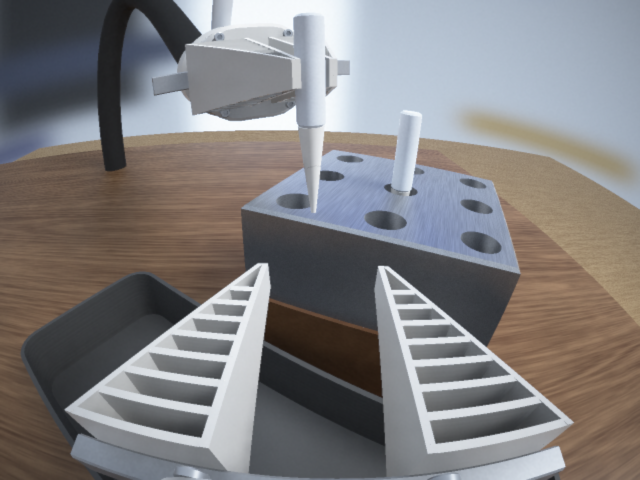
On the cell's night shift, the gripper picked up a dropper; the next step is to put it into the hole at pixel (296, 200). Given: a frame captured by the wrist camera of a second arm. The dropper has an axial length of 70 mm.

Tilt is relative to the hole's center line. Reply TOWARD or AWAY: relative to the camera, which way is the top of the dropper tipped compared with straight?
TOWARD
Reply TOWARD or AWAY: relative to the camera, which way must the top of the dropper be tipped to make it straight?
AWAY
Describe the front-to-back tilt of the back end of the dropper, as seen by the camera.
Leaning toward the camera
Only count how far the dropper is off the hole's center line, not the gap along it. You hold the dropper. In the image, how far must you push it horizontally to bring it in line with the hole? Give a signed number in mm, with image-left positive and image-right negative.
+7.0 mm
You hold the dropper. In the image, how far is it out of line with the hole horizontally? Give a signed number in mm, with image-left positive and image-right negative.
-7.0 mm
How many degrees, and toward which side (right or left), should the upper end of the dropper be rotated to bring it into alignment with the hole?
4° to the right
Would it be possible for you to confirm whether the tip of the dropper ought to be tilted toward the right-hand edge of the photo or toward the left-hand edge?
It ought to be tilted toward the left-hand edge.
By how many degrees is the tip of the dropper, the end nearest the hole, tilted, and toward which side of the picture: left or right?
4° to the right
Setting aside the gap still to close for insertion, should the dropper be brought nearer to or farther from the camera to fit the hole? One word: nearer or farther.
farther
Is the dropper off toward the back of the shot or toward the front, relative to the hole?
Toward the front
